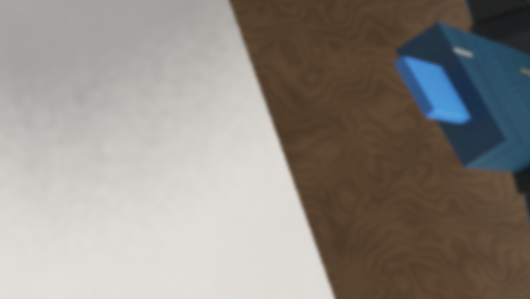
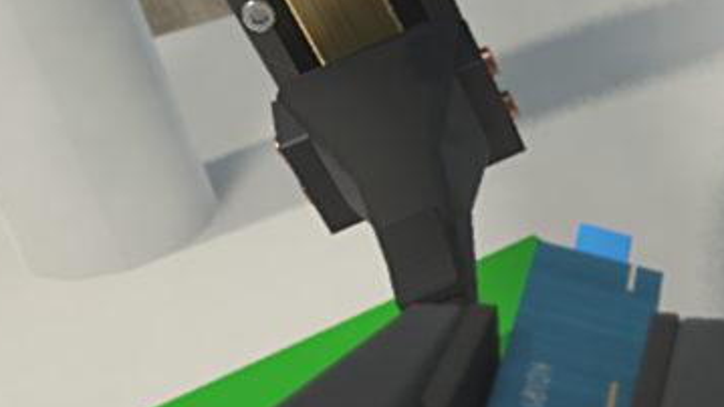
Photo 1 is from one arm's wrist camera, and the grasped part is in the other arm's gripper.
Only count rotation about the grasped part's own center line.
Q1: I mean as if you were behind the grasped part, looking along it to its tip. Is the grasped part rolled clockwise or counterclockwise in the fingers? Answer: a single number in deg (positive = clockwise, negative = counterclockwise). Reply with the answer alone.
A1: 14

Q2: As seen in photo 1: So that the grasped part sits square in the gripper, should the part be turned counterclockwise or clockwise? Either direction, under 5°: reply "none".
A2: Clockwise

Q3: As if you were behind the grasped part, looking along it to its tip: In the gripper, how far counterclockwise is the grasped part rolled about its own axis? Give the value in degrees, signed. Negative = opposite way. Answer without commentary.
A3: -14
